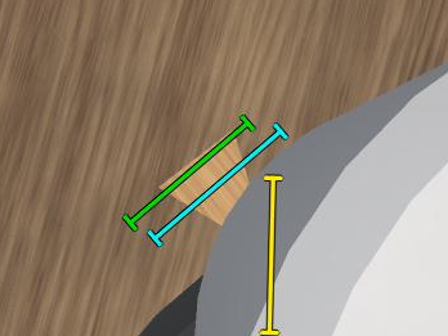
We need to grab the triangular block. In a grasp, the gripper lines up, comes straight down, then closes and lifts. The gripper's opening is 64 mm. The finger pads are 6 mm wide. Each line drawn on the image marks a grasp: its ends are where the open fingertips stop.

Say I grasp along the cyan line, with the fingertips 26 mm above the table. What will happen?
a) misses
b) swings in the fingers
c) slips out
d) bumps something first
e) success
e
